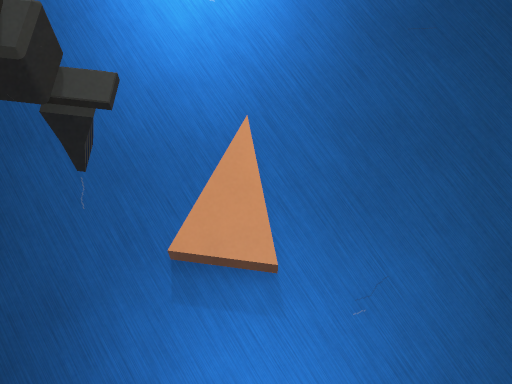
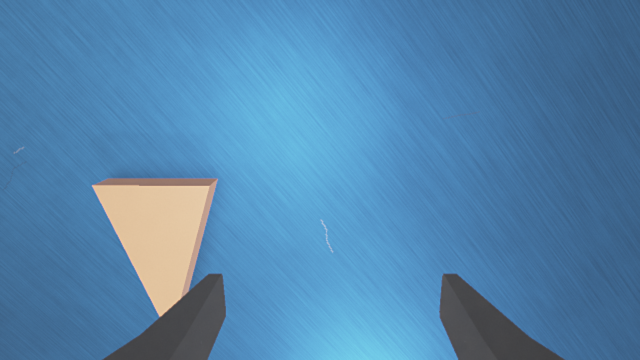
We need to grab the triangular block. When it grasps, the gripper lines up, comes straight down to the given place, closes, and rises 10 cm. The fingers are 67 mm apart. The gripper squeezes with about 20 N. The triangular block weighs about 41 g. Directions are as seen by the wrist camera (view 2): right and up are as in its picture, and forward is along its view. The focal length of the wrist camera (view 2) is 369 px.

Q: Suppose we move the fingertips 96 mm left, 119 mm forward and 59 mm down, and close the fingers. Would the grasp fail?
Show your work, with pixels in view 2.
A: Open fingertips: (122, 329) and (226, 329)
Their height above the table: 6 mm
Way in: clear.
The fingers overlap it by 9 mm from their tips.
Width at the pads: 3 mm
Once gripped, the pads press on it about 20° from head-on.
Weight: about 41 g
Center of mass: (163, 235), 61 mm horizontally from the middle of where it's gripped
The pads can hold that.
Answer: No.

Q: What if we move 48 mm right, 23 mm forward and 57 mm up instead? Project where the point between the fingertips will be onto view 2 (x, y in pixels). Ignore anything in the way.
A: (459, 121)

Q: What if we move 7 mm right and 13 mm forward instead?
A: (351, 282)
